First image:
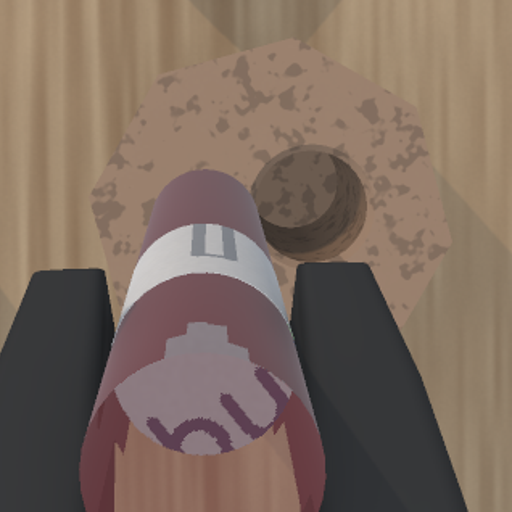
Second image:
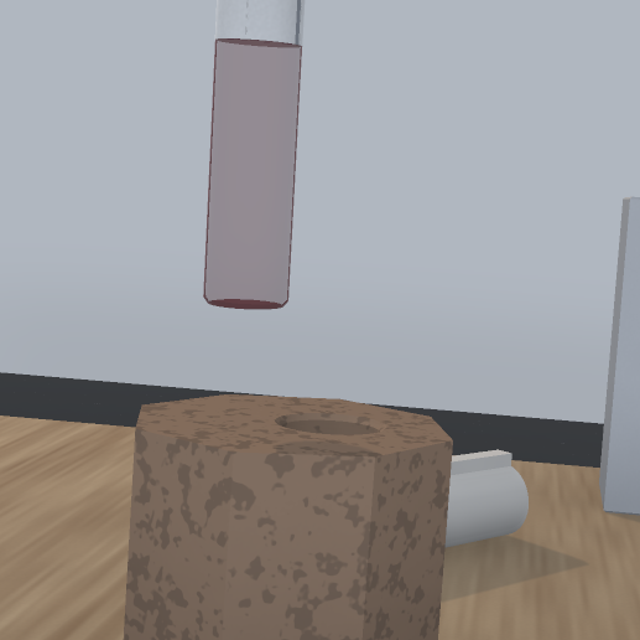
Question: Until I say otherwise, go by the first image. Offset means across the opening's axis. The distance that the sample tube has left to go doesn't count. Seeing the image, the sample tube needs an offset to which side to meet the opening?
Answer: The right

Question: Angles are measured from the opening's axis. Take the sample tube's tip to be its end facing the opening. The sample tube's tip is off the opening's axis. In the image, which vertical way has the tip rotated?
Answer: Up

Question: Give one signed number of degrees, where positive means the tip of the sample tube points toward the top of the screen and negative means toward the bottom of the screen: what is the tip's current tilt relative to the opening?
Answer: 2
